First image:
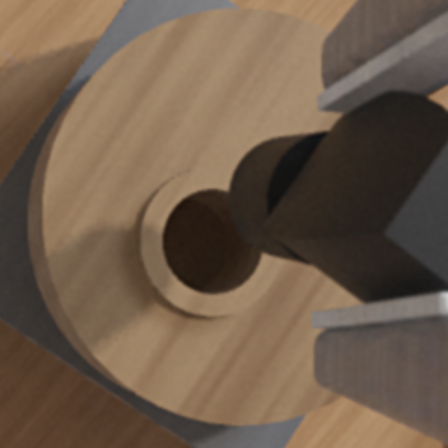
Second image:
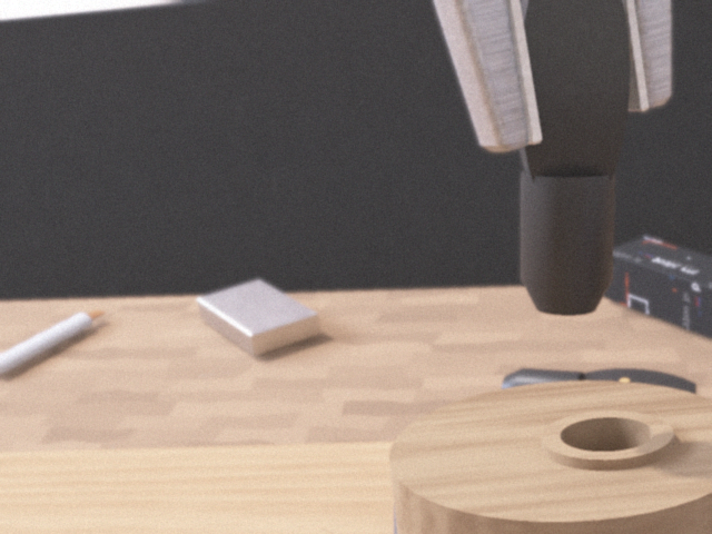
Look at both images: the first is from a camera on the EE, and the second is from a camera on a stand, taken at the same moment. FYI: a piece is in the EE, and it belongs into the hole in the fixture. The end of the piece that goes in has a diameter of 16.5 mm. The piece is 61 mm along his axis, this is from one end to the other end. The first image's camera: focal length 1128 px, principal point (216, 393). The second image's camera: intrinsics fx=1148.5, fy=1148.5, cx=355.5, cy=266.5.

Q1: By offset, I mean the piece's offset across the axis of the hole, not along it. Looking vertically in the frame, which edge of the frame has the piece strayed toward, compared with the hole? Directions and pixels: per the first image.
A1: The top edge

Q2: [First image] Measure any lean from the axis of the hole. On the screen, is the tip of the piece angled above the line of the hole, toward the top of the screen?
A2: Yes

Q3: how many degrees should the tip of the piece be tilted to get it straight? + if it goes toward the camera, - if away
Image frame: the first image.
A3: +3°

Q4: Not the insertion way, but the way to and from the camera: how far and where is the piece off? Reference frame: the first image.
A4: 3.3 mm too far from the camera

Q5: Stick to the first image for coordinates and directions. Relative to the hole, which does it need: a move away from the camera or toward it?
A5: toward
